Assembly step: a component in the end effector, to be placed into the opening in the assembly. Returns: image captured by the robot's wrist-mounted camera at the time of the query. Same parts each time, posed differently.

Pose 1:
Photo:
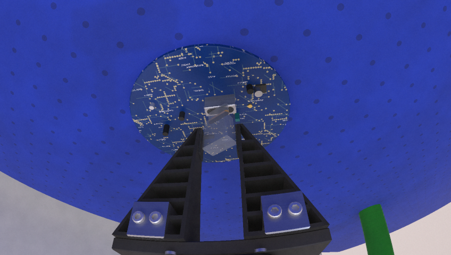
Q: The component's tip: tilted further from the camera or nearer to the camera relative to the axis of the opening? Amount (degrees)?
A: 0.1° further

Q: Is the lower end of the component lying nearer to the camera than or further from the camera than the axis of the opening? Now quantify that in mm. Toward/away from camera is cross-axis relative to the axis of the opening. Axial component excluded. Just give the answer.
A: 2 mm nearer

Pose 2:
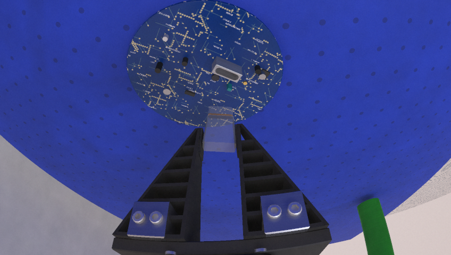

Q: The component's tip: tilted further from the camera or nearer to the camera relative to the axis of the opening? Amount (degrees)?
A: 1.8° nearer

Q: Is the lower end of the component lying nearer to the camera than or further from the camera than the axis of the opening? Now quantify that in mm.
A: 9 mm further

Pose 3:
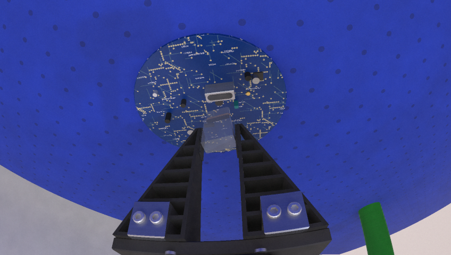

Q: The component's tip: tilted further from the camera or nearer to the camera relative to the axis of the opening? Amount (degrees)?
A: 4.0° further

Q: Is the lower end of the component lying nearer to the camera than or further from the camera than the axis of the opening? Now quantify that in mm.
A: 1 mm further

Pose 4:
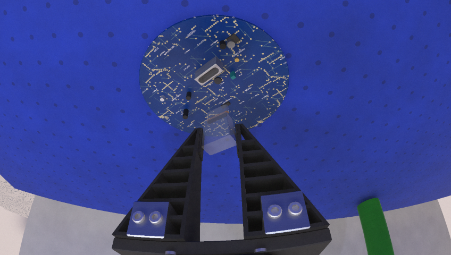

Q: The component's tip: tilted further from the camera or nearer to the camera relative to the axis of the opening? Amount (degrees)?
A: 2.0° further

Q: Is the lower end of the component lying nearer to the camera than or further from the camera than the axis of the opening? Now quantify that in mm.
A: 10 mm further

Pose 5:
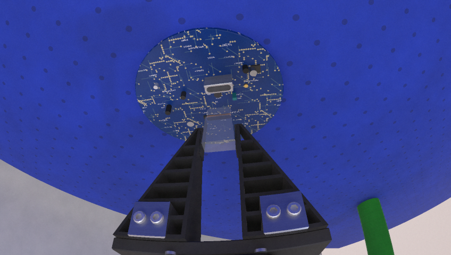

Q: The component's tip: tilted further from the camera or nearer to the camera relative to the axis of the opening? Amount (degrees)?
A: 0.0°

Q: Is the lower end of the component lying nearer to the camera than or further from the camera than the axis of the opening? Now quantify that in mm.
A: 0 mm

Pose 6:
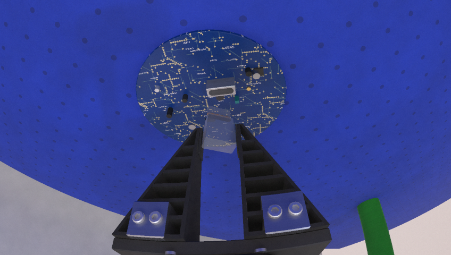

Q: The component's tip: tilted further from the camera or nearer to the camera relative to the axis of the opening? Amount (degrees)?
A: 1.2° further

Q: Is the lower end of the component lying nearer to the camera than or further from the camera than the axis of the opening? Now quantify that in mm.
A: 0 mm

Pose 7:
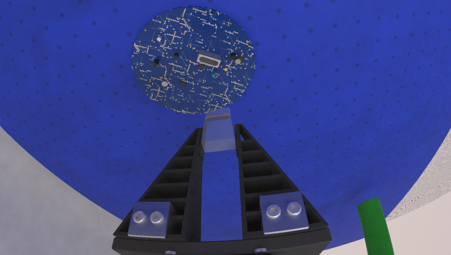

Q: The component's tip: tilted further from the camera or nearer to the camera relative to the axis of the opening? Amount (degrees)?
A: 0.0°

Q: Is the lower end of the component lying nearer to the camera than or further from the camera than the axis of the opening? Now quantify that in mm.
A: 1 mm nearer

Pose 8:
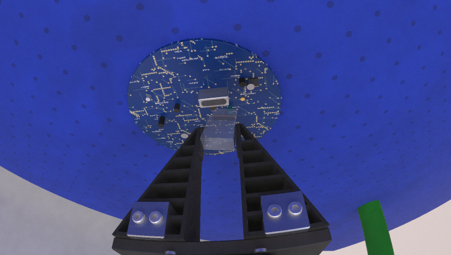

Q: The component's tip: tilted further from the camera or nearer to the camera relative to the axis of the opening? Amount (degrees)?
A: 5.3° further

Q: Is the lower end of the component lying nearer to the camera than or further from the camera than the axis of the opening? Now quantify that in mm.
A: 1 mm nearer
